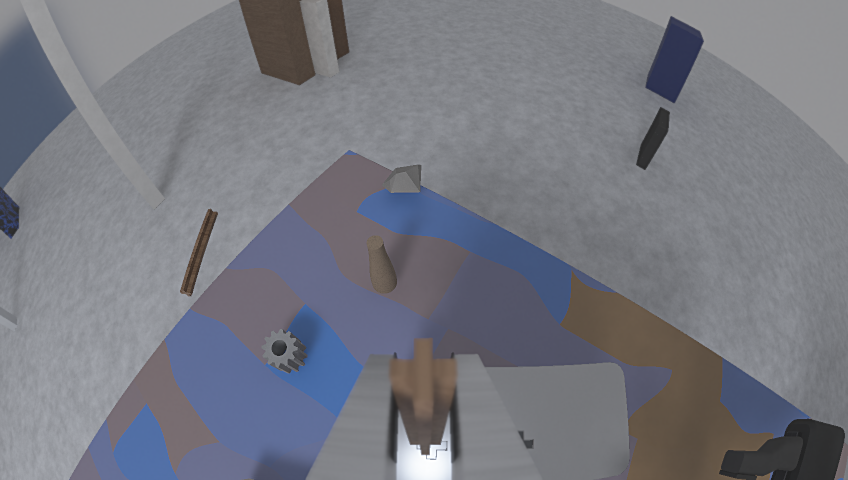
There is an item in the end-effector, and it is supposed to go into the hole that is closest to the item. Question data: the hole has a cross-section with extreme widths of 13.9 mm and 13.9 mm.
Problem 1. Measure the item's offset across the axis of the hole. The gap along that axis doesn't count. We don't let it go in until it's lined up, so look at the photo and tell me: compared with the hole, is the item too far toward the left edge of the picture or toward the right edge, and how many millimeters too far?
Toward the left edge, 3.2 mm
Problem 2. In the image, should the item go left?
No
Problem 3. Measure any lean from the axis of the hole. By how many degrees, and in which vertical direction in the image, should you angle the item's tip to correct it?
10.6° up
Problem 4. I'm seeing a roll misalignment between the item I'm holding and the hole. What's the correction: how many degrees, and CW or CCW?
3.3° CW
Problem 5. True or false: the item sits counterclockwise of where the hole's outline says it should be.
True.
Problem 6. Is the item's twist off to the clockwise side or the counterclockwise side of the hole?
counterclockwise
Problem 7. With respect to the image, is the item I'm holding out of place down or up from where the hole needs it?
up
